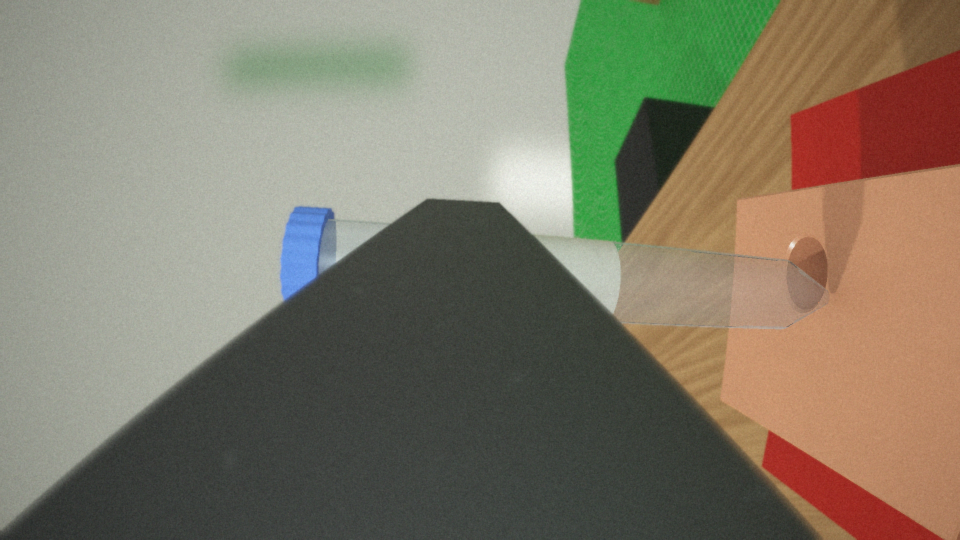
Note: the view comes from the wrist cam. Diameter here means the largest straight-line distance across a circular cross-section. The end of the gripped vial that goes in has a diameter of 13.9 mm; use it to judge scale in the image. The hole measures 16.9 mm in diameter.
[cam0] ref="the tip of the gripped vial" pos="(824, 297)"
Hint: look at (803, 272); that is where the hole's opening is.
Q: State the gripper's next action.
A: Swing the gripped vial's back end 5 degrees away from the camera, pivoting on its tip. Move the gripped vial 5.1 mm up in the image and 11.1 mm away from the camera. Then guide it straight in.
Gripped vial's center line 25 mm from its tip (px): (732, 290)
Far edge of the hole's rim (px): (784, 272)
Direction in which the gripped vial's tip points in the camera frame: [0.99, 0.07, 0.11]
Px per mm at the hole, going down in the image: 4.4
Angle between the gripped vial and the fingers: 87 degrees
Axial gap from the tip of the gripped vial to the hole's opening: 2.1 mm
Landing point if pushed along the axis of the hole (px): (831, 297)
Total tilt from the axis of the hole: 5 degrees
